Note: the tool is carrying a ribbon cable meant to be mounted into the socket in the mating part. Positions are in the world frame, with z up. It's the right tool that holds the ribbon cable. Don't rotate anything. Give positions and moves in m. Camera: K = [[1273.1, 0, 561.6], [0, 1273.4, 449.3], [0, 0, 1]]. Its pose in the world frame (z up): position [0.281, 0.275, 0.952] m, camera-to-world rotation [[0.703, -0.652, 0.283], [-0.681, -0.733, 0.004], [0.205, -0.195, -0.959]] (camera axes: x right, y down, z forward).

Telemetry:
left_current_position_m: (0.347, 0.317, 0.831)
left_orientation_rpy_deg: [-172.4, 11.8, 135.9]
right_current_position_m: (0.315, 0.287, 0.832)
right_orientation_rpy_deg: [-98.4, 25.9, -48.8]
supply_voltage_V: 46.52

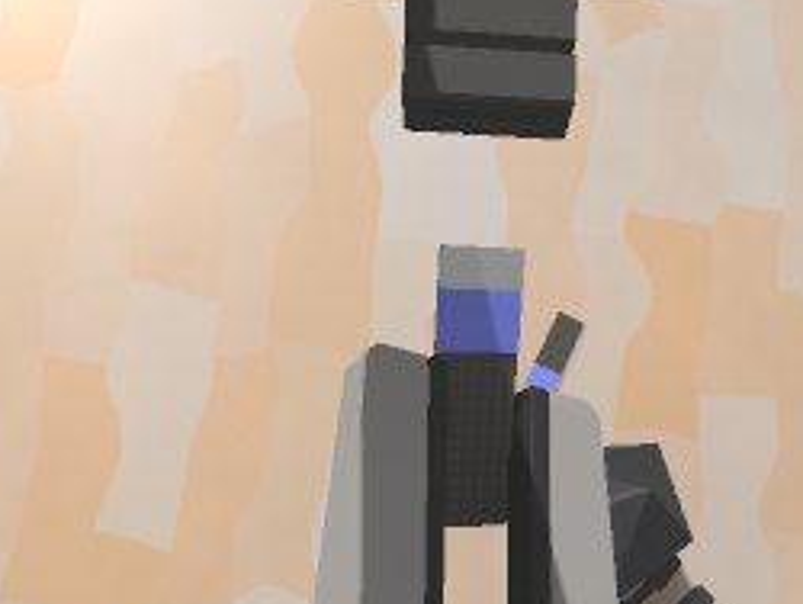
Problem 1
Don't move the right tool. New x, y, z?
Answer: (0.315, 0.287, 0.832)

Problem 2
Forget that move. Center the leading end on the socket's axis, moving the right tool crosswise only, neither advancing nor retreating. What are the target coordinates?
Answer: (0.315, 0.287, 0.831)
